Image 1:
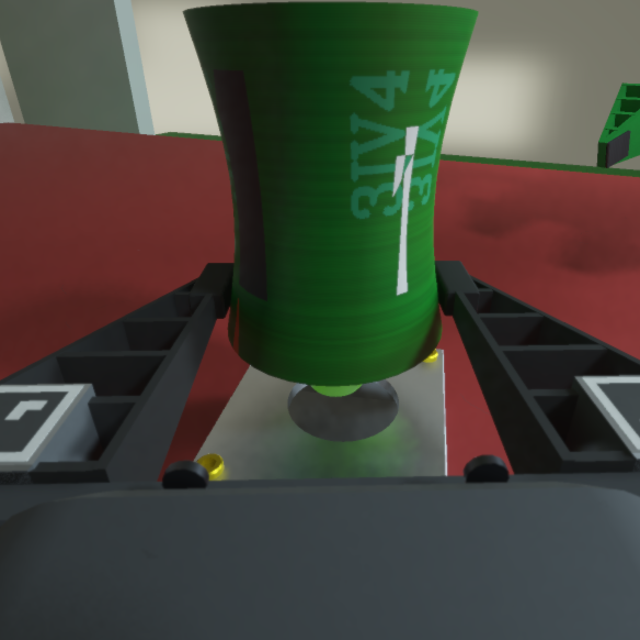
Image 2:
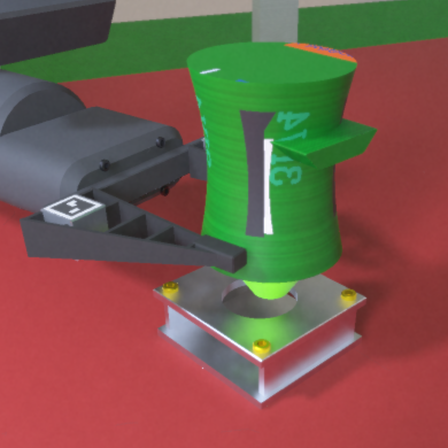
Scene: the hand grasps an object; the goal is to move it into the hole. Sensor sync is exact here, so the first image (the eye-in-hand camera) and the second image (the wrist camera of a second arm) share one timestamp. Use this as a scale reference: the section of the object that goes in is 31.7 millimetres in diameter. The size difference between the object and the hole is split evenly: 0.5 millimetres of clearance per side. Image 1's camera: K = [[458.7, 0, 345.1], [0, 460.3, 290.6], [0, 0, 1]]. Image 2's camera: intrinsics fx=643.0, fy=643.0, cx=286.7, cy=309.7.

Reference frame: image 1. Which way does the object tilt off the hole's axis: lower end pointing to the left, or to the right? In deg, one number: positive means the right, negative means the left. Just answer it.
0.1
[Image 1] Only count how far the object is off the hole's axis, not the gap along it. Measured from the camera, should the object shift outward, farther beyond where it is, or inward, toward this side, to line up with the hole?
Inward
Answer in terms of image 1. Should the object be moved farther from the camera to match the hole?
No
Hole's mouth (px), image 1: (343, 400)
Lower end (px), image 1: (336, 379)
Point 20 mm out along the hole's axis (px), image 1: (343, 342)
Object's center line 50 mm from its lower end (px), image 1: (334, 217)
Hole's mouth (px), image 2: (259, 296)
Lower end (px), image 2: (270, 289)
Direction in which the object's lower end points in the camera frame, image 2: [-0.02, 0.83, 0.56]
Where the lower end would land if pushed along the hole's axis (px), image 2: (270, 297)
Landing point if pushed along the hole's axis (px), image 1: (336, 390)
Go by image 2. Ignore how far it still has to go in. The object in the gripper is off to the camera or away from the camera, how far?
To the camera, 0.7 mm.
